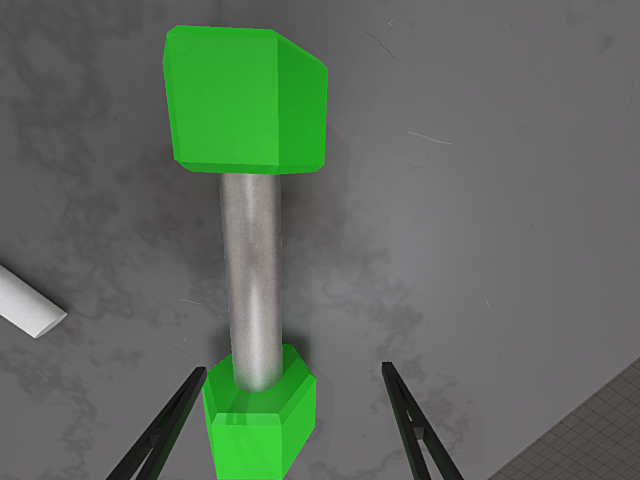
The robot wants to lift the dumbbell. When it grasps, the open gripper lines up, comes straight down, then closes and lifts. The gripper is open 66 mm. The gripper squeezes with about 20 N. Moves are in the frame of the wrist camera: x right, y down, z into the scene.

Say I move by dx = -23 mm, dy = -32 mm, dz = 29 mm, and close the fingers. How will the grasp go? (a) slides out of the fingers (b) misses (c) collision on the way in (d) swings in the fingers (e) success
e
